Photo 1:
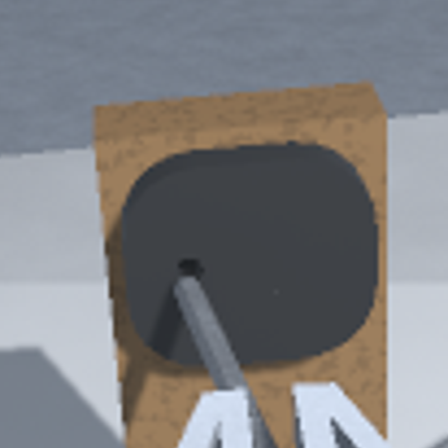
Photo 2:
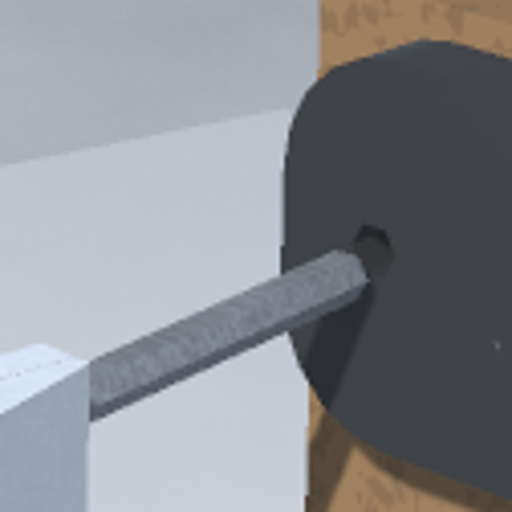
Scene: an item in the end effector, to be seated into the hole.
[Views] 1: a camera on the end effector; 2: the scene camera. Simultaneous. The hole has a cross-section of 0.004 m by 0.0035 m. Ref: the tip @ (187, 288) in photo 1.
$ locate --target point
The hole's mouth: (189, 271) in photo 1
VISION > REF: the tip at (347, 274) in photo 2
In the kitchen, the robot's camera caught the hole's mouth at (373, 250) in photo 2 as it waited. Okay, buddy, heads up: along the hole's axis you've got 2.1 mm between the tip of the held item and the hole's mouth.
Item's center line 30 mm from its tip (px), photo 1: (237, 399)
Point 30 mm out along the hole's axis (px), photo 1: (206, 386)
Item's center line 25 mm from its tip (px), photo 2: (138, 369)
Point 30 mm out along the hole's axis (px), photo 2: (76, 356)
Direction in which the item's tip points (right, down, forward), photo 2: [0.64, -0.16, 0.75]
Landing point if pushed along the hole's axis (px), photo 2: (367, 267)
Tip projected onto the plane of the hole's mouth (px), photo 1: (186, 281)

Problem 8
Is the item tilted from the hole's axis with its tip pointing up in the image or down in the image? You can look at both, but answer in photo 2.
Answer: Up

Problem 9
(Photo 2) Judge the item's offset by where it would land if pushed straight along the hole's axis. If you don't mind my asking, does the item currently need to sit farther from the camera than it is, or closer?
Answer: closer

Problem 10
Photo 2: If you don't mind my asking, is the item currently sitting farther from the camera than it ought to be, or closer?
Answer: farther

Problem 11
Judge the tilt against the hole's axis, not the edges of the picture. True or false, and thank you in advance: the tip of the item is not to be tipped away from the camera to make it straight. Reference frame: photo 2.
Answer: True

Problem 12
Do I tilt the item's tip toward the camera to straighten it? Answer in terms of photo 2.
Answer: Yes.

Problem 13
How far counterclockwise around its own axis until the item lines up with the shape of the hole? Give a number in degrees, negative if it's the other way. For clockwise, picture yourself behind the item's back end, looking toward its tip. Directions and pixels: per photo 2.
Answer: 0

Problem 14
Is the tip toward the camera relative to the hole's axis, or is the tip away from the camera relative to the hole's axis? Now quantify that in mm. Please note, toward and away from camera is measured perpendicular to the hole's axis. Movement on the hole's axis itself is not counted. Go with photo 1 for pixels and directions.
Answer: Away, 1.3 mm
